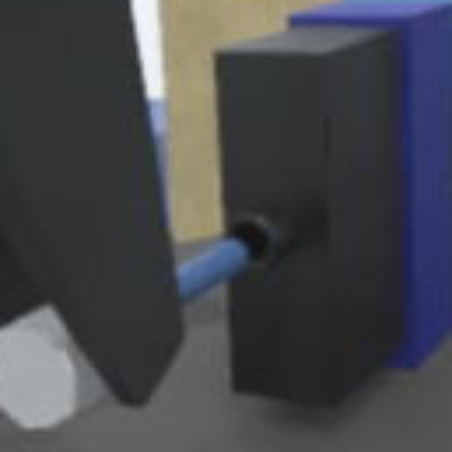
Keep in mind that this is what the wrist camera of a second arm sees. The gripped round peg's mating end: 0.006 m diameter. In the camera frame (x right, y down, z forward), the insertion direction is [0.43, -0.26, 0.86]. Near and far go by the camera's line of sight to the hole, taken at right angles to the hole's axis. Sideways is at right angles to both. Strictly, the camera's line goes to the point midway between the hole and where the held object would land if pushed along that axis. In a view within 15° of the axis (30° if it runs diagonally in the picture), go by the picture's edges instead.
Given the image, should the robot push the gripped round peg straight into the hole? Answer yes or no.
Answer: Yes. It's lined up and straight, so push it straight in.
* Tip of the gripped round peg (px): [233, 255]
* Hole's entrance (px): [248, 244]
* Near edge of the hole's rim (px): [263, 236]
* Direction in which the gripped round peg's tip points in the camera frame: [0.43, -0.27, 0.86]
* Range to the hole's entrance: 23.3 cm
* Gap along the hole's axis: 6.8 mm
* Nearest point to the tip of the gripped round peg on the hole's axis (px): [232, 254]
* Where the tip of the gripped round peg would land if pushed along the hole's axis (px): [249, 245]
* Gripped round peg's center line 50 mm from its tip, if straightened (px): [76, 347]
